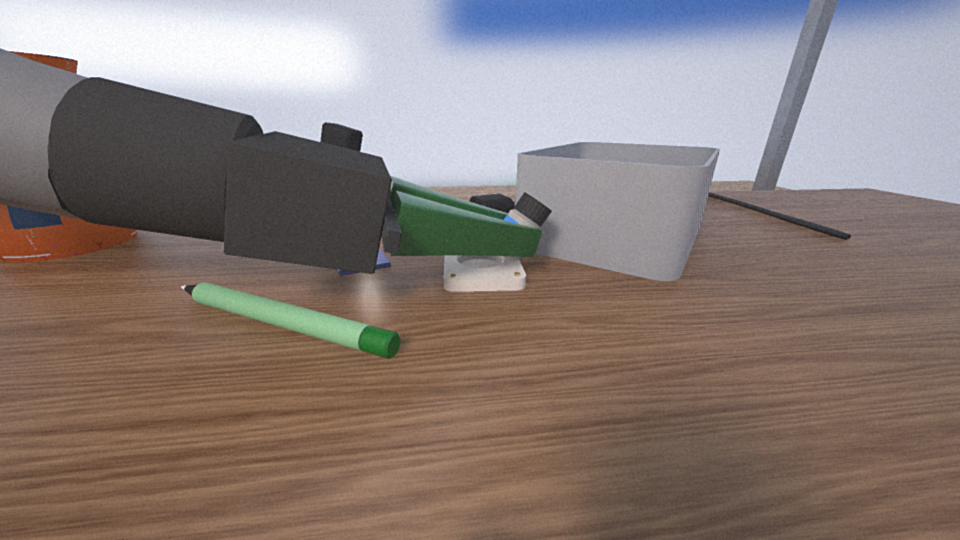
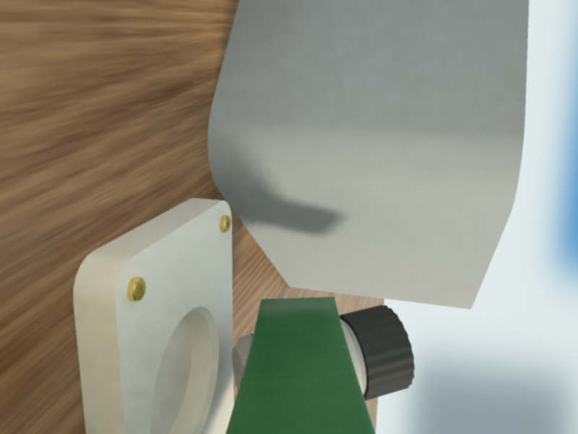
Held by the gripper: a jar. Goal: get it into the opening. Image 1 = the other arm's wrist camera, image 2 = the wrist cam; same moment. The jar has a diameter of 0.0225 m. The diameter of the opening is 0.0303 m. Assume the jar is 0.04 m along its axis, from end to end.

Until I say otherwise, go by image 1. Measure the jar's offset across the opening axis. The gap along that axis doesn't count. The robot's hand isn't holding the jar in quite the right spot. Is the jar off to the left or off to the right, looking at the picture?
It's off to the right.
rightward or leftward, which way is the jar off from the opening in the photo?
rightward
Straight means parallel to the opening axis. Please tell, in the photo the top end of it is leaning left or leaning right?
right
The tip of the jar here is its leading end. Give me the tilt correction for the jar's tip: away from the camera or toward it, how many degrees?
Away from the camera, 11.3°
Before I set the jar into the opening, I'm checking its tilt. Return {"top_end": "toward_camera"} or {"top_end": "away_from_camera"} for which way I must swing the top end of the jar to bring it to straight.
{"top_end": "toward_camera"}
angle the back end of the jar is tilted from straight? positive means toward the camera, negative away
-11.3°
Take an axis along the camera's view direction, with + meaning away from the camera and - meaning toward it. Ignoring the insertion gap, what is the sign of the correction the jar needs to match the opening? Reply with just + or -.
+
